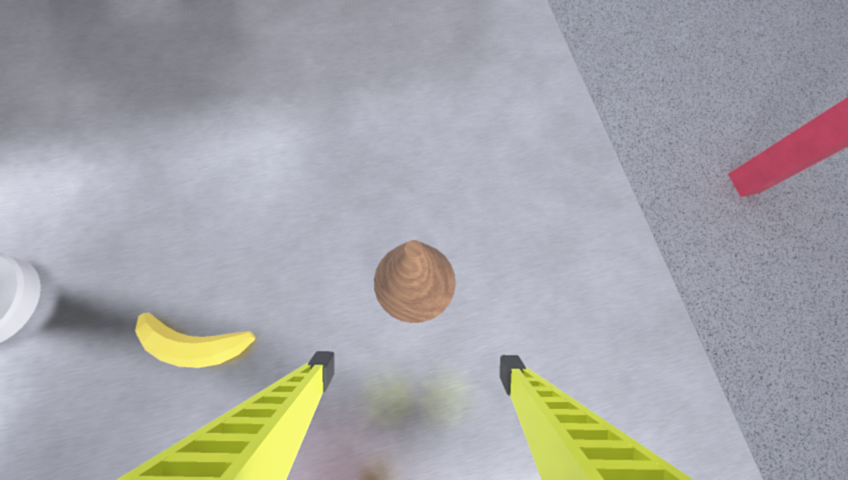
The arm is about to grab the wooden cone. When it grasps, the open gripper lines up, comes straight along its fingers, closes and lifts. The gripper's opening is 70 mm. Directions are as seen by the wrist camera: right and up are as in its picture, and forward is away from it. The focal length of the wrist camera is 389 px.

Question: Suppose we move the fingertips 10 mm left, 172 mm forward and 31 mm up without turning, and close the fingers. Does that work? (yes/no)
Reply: yes

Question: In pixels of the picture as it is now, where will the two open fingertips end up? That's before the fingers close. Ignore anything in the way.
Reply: [369, 264] and [450, 266]

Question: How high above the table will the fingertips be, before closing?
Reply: 55 mm

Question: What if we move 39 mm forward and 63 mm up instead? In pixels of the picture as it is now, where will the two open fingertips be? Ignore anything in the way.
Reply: [352, 220] and [484, 223]

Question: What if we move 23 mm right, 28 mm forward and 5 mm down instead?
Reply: [394, 356] and [535, 358]

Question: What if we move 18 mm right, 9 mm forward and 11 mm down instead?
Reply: [379, 381] and [534, 384]

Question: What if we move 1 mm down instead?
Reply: [334, 366] and [499, 369]

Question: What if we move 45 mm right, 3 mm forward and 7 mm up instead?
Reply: [439, 343] and [600, 347]

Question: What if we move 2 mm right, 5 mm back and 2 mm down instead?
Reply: [336, 372] and [506, 375]

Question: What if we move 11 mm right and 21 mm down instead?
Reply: [360, 413] and [524, 416]
